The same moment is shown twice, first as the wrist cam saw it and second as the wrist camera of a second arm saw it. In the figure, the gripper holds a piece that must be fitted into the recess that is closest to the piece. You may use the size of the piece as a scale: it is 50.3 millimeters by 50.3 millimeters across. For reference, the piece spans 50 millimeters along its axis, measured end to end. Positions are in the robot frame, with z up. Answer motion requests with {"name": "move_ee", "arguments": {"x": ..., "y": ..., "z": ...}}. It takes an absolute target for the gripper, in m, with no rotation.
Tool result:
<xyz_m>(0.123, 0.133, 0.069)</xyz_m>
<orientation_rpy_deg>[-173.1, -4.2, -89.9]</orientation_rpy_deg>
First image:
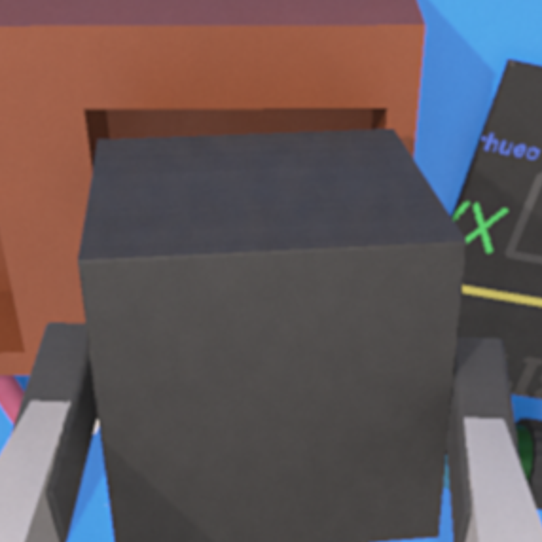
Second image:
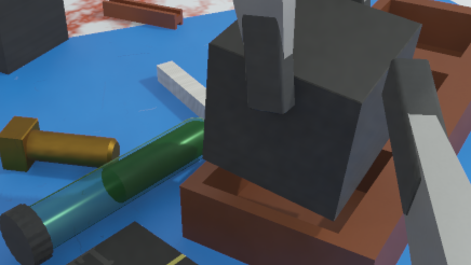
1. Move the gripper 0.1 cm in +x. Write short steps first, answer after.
Now at (0.123, 0.133, 0.069)
Move by (0.001, 0.000, 0.000)
x: 0.123 + 0.001 = 0.124
y: 0.133 + 0.000 = 0.133
z: 0.069 + 0.000 = 0.069
Answer: {"name": "move_ee", "arguments": {"x": 0.124, "y": 0.133, "z": 0.069}}
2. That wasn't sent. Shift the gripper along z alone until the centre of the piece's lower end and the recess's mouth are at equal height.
{"name": "move_ee", "arguments": {"x": 0.123, "y": 0.133, "z": 0.059}}
